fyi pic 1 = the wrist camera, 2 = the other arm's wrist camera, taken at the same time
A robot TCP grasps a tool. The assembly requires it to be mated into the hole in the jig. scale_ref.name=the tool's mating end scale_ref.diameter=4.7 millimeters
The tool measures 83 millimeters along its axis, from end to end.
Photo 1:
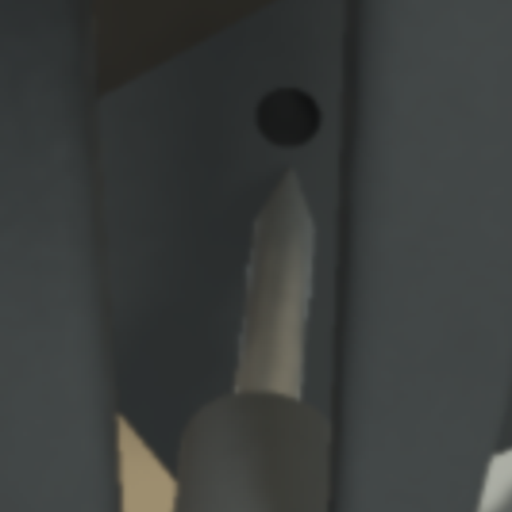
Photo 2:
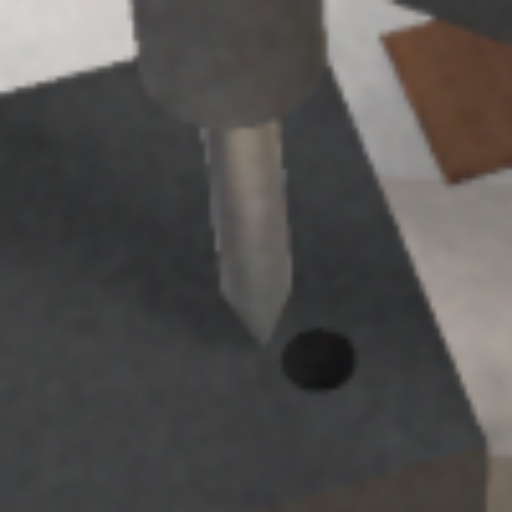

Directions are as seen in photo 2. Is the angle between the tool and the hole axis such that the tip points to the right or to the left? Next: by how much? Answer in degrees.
1 deg right
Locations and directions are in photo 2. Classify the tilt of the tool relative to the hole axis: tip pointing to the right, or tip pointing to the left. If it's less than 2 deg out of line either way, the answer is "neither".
neither
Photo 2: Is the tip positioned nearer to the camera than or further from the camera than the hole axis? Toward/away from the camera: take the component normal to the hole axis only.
further
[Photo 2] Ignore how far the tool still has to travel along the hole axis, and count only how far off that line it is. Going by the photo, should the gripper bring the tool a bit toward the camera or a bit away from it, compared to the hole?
A bit toward the camera, 0.8 mm.
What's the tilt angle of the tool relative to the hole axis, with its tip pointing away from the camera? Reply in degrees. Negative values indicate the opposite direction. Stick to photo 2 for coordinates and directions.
0
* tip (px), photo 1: x=290, y=172
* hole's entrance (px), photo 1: x=288, y=117
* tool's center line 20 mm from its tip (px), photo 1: x=272, y=346
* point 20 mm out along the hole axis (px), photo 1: x=270, y=286
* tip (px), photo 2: x=262, y=341
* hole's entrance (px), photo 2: x=318, y=360
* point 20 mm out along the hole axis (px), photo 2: x=310, y=184
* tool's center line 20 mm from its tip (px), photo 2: x=244, y=163
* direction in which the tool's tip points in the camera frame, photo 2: [-0.01, 0.56, 0.83]
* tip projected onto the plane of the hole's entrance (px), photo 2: x=263, y=354
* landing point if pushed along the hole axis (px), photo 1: x=291, y=160
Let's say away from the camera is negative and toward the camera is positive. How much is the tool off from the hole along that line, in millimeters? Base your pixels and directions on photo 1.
-3.7 mm
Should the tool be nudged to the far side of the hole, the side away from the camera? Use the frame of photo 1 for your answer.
No
